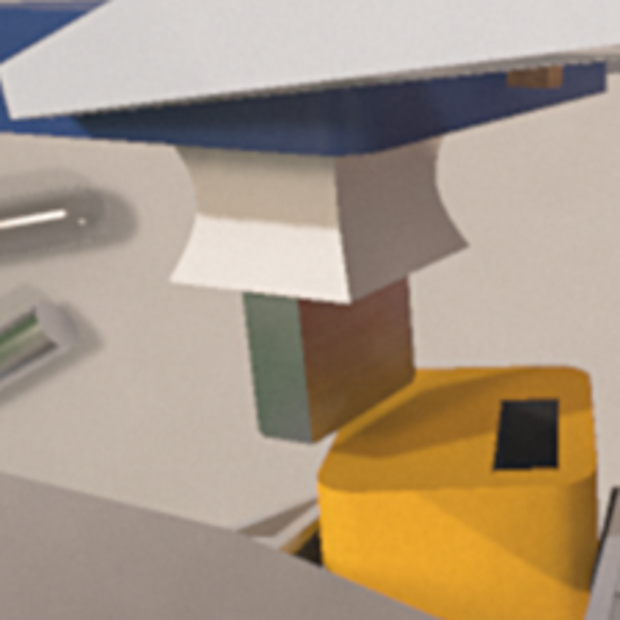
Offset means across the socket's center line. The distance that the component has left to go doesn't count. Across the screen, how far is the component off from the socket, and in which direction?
22 mm to the left
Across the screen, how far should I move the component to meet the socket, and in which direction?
22 mm to the right
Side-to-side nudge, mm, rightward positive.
22 mm
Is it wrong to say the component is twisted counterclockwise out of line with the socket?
Yes
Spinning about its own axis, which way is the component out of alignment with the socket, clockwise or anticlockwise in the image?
It's out clockwise.
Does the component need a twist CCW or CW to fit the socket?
It needs a 25° twist CCW.
